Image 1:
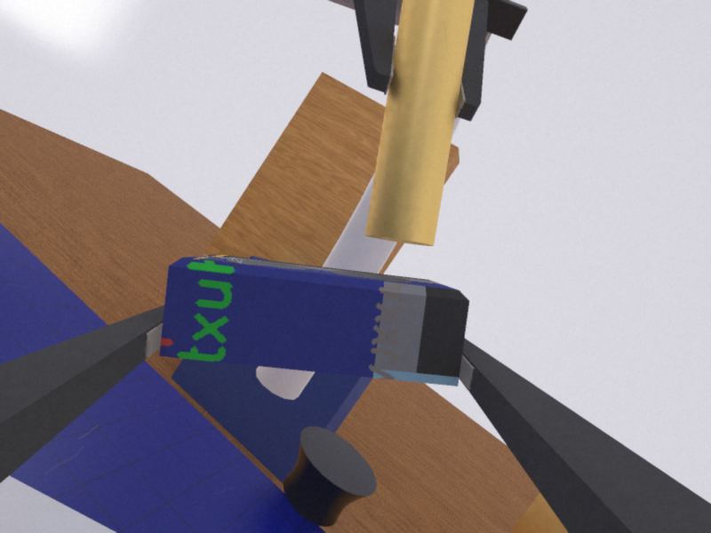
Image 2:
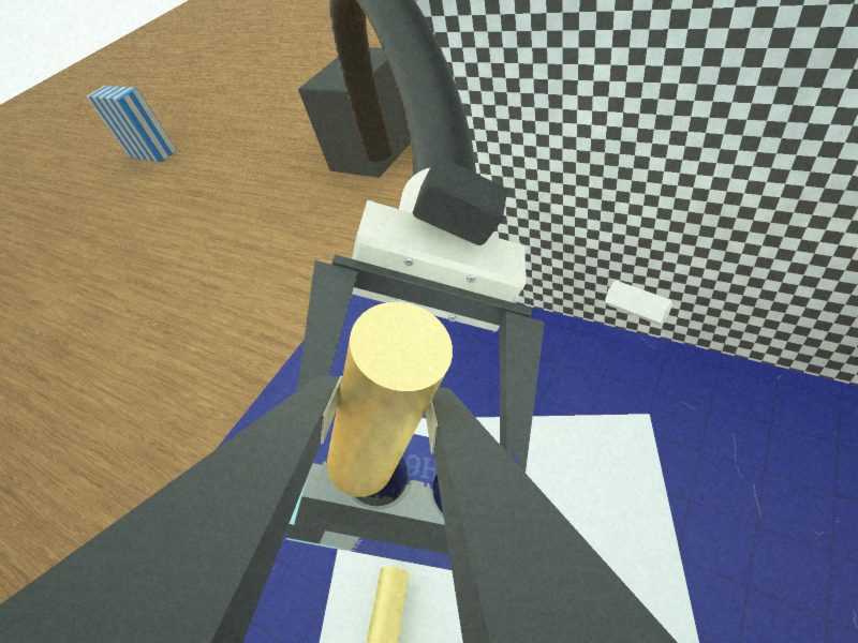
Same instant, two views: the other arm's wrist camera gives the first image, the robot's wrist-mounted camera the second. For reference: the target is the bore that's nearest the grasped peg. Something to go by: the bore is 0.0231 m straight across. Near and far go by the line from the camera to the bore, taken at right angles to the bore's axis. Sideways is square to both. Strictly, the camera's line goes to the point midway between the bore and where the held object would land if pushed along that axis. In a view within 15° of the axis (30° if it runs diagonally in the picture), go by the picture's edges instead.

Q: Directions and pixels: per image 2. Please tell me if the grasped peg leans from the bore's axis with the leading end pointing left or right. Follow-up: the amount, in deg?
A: right, 1.8°
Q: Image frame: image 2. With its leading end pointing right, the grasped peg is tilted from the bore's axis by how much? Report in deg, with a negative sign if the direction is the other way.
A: 1.8
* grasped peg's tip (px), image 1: [399, 240]
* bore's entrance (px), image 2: [377, 471]
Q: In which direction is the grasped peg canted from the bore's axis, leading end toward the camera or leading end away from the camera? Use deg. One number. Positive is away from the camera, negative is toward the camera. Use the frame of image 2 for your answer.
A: 1.1
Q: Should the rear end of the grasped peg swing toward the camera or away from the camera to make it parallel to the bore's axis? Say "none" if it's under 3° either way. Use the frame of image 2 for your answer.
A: none
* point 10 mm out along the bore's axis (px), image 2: [382, 462]
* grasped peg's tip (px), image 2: [360, 463]
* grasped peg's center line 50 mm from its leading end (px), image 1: [424, 84]
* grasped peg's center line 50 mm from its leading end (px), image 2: [383, 397]
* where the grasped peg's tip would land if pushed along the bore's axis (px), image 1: [394, 278]
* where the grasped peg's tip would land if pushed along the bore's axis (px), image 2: [355, 474]
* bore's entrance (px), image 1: [371, 276]
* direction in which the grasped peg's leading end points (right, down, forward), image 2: [-0.22, 0.56, 0.80]
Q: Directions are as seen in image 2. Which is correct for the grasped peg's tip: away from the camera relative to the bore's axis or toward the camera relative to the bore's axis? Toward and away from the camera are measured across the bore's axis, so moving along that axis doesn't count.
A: toward
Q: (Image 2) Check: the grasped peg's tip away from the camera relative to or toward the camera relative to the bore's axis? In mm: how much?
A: toward, 4.5 mm
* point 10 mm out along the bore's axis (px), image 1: [375, 244]
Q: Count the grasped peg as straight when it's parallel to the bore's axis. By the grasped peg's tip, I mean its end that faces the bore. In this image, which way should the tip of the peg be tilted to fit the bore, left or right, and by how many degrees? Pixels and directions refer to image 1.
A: Right, 2.0 degrees
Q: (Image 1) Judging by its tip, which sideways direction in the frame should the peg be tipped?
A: Right
